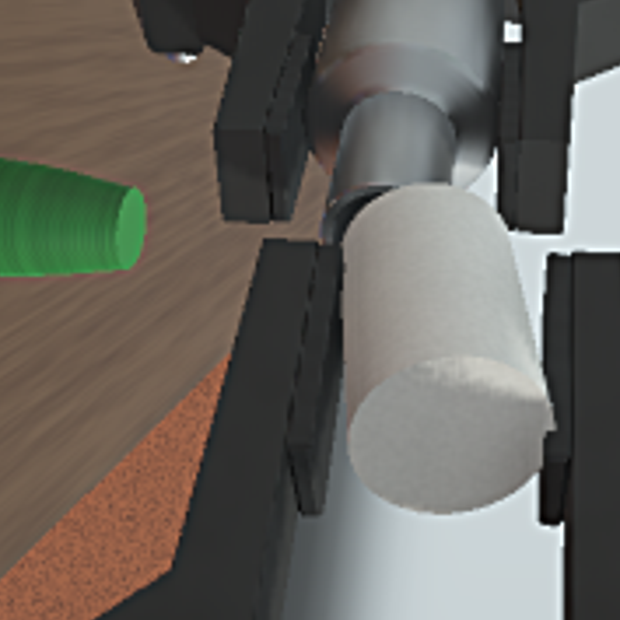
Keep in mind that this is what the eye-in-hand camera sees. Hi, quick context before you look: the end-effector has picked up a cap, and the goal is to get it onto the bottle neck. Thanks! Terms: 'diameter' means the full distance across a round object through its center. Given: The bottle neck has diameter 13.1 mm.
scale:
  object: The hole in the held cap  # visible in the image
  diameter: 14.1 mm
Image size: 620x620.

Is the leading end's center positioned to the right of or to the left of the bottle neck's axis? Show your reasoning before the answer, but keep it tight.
Leading end at (426, 254), bottle neck at (383, 235)
Gap along the axis ≈ 2.2 mm
Pushed straight on, it lands at (427, 242)
Its miss has a component of 44.0 px to the right
Scale that way ≈ 9.78 px/mm
Offset = 44.0 / 9.78 = 4.5 mm
So: right
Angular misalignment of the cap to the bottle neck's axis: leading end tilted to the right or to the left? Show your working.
Leading end at (426, 254)
20 mm back along its center line: (444, 382)
If it were straight, that would be at (410, 393)
The difference has a component of 32.0 px to the right
At about 11.33 px/mm, that's 32.0 / 11.33 = 2.8 mm
Its tail end leans asin(2.8 / 20) = 8° that way, so its leading end points to the left
So: left
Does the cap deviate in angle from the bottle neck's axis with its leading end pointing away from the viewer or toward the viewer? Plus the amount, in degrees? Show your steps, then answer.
If it were straight, the cap would be seen about 38° from end-on
It's seen about 34° from end-on
Its tail end leans 38 - 34 = 4° toward the viewer, so its leading end points away from the viewer
So: 4° away
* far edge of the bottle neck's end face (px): (377, 285)
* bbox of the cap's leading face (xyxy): [340, 181, 510, 323]
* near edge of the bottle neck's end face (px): (390, 184)
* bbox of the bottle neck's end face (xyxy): [320, 183, 447, 285]
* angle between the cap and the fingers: 20°
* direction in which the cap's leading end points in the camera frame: [-0.13, -0.51, 0.85]
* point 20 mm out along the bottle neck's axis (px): (362, 369)
